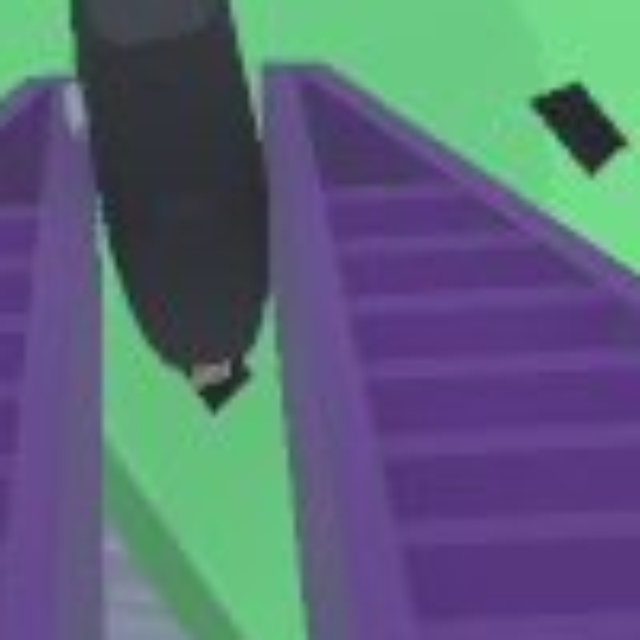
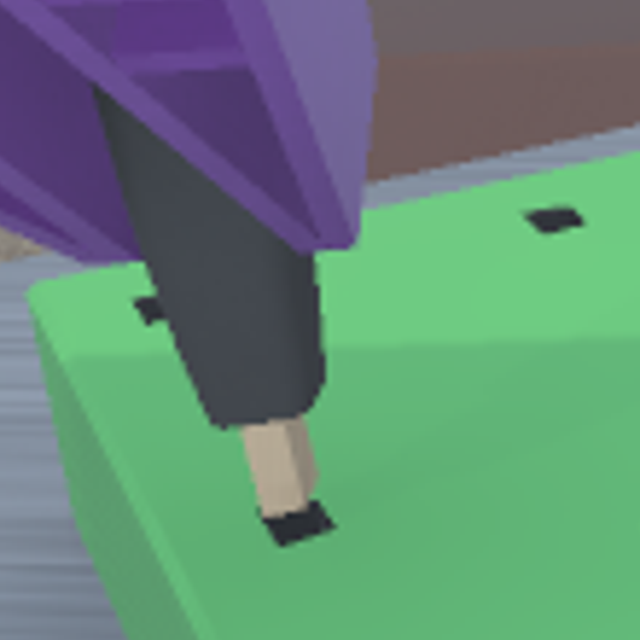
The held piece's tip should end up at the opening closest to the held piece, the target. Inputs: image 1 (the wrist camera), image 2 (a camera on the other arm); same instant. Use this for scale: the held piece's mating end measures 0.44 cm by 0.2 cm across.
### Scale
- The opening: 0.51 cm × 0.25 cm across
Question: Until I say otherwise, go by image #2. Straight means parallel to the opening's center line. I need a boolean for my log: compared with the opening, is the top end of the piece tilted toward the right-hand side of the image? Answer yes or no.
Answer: no

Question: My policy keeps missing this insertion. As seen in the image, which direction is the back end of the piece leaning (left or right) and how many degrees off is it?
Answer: Left, 3 degrees

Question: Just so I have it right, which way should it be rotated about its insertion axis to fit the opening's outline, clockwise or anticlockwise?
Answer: Anticlockwise

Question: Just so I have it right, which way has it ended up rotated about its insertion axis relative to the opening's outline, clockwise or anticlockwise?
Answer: Clockwise

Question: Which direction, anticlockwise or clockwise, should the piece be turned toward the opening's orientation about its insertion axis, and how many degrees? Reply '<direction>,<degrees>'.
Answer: anticlockwise,23
